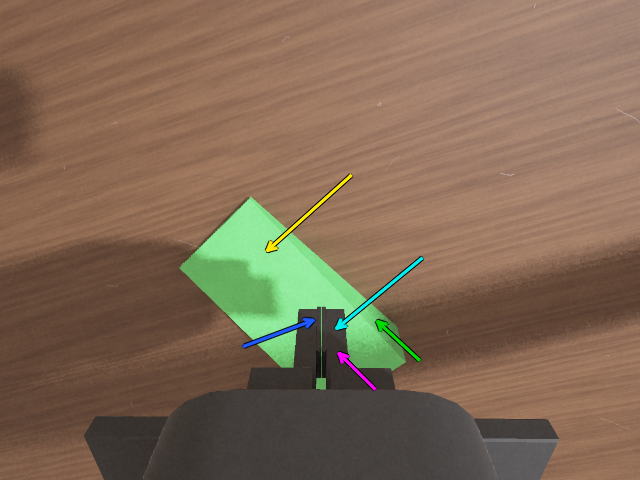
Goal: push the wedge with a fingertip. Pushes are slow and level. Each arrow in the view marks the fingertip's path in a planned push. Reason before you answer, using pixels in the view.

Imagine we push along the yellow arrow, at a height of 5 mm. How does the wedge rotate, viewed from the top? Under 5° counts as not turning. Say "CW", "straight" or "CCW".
Center of mass: (312, 323)
Path: (350, 175) to (267, 250)
Looking along the push, its line passes 49 mm right of the center of mass.
Pushing on the right turns it counterclockwise.
Answer: CCW
